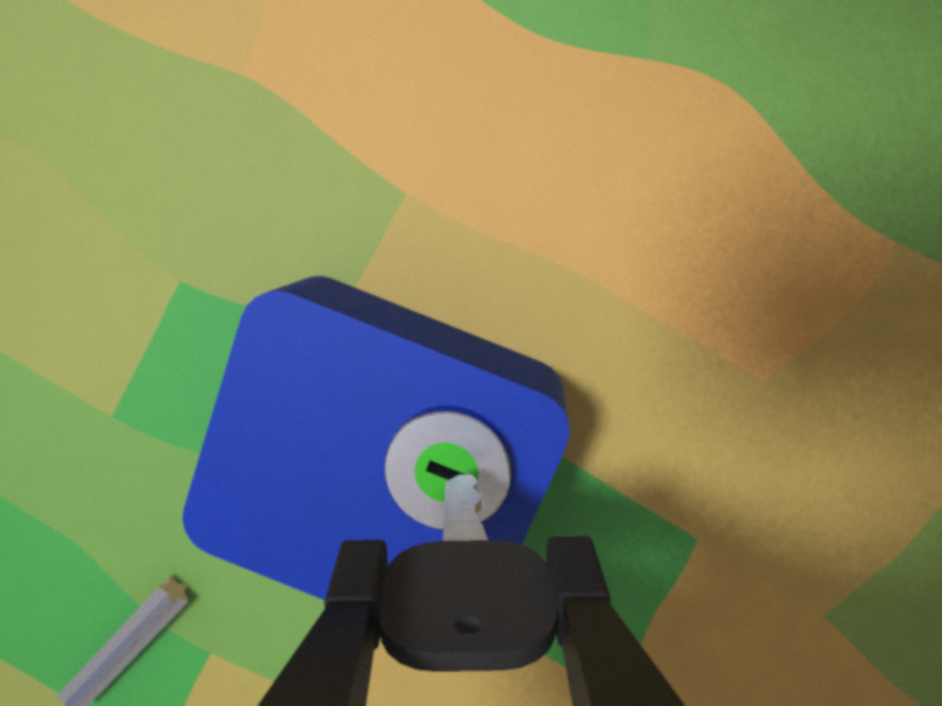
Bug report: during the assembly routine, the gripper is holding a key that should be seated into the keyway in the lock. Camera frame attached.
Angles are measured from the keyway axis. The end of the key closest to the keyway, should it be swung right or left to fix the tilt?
It should be swung right.

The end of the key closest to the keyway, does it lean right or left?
It leans left.

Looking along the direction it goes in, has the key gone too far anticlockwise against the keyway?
Yes

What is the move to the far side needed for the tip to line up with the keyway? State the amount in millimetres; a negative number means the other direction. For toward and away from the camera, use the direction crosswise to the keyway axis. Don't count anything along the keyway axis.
3

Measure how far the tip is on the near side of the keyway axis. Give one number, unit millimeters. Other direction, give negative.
3

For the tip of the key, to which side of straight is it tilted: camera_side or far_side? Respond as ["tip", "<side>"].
["tip", "camera_side"]

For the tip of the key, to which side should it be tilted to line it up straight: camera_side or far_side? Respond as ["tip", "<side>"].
["tip", "far_side"]
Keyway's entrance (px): x=446, y=472
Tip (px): x=466, y=479
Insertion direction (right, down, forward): [0.09, -0.23, 0.97]
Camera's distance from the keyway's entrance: 15.4 cm
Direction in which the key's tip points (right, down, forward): [-0.01, -0.31, 0.95]
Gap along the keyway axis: 7 mm
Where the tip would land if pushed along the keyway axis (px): x=469, y=466
